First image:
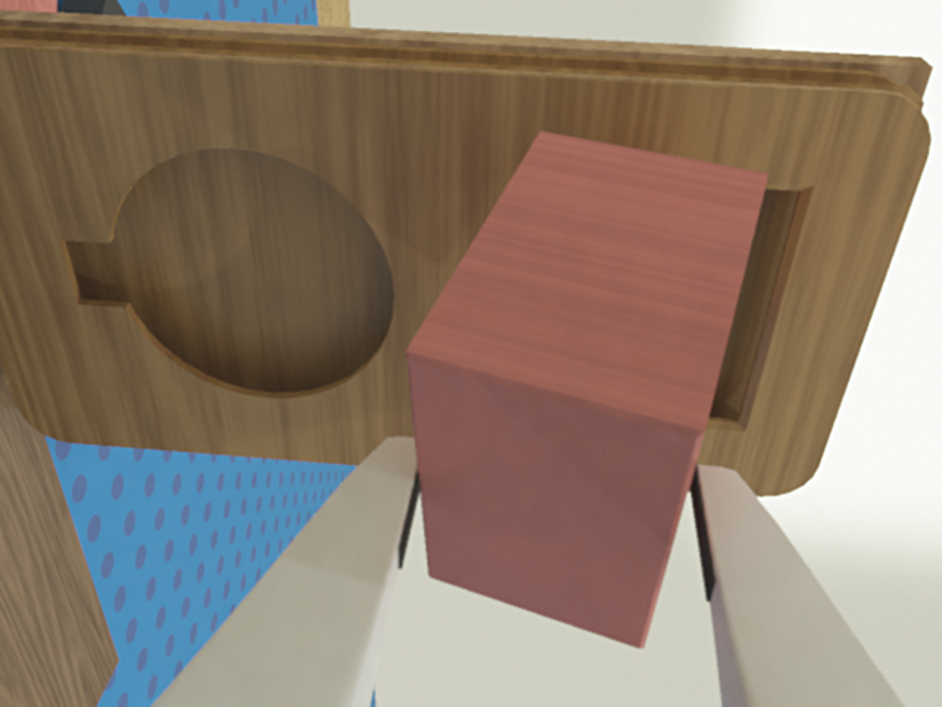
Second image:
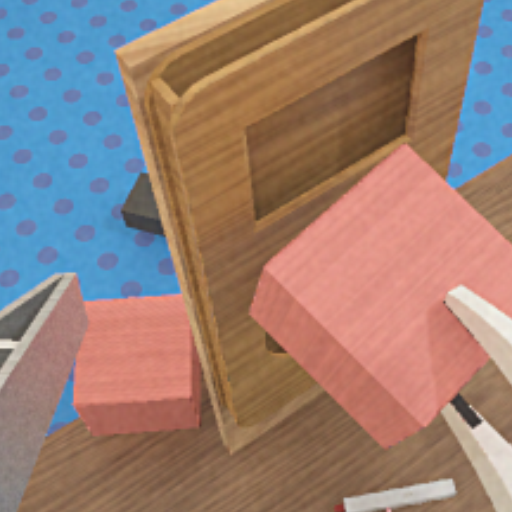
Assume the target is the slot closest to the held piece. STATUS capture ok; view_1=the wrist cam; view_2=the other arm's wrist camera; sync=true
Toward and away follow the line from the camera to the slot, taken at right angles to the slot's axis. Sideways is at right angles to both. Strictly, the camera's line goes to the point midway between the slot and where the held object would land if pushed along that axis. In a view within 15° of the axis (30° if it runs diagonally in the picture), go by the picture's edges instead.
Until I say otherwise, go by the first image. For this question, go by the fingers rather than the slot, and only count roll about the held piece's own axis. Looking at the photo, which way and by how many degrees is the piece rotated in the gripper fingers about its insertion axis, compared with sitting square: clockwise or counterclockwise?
counterclockwise, 1.5°
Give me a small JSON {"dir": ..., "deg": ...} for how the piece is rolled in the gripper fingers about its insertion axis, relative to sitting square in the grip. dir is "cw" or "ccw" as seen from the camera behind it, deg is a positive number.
{"dir": "ccw", "deg": 1.5}
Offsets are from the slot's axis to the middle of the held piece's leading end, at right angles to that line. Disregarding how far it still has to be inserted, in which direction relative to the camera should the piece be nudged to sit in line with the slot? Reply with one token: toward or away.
away
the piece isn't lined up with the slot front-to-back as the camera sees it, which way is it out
forward, toward the camera
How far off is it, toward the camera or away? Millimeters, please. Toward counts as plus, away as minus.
+22.8 mm
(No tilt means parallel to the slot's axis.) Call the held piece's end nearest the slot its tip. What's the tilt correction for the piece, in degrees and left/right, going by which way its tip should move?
18.2° left
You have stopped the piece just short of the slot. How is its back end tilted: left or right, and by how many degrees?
Left, 18.2°
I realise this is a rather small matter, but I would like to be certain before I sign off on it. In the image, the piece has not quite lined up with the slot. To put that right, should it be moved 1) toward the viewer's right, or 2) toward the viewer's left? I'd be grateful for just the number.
1
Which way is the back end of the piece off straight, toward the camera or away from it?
Away from the camera, by 5.6°.
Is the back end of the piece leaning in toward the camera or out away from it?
away
